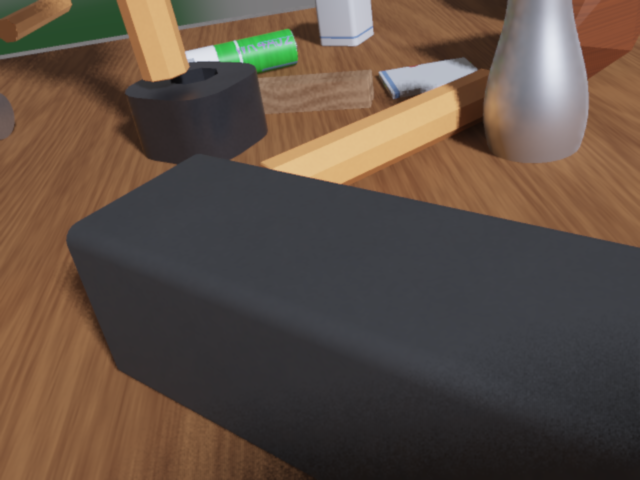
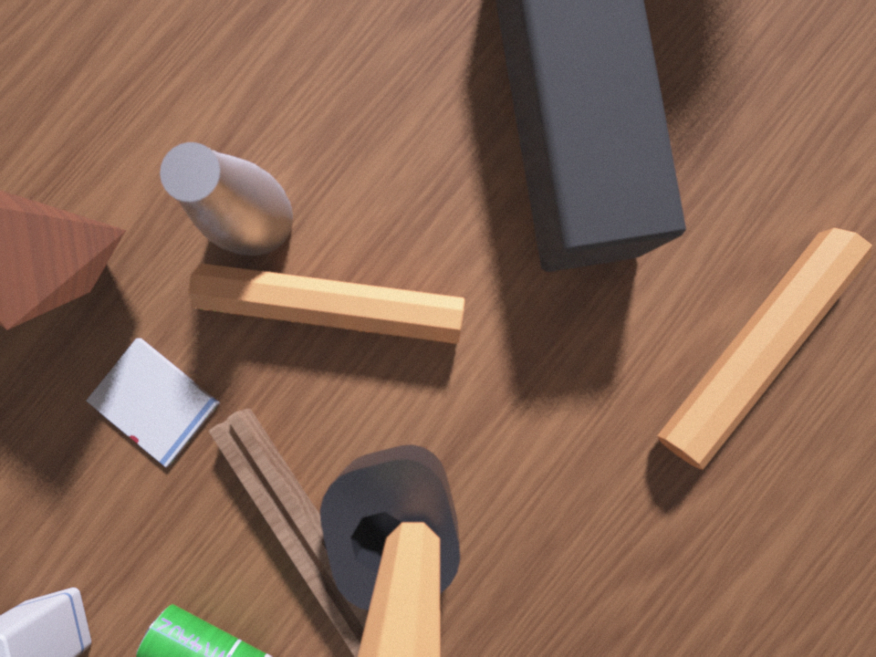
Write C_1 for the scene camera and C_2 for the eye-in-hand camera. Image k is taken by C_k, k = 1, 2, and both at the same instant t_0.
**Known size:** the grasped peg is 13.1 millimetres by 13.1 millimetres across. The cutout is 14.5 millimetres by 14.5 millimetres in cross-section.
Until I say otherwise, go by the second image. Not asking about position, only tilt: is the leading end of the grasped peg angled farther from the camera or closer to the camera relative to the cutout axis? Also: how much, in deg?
2.7° closer
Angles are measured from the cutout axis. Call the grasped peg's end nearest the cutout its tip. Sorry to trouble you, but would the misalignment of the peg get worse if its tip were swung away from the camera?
No
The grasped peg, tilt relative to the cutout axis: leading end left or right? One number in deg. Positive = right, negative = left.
-1.8
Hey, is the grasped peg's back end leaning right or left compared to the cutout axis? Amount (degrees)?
1.8° right
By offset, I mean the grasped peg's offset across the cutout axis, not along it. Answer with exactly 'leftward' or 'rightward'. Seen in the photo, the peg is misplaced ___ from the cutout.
rightward
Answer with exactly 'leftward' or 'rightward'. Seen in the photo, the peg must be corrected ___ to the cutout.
leftward
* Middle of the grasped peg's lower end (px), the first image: [166, 74]
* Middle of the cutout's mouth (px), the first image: [193, 75]
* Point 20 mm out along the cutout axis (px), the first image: [177, 8]
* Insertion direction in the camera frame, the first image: [0.14, 0.84, 0.52]
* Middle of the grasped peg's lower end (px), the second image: [413, 548]
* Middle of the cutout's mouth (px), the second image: [380, 542]
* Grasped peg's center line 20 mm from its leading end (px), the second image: [408, 592]
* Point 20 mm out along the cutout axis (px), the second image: [367, 578]
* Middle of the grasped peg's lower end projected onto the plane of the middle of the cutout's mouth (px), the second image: [413, 543]
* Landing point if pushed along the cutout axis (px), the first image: [169, 84]
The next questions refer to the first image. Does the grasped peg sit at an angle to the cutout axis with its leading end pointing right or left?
Right
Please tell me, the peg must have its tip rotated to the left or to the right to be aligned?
To the left.
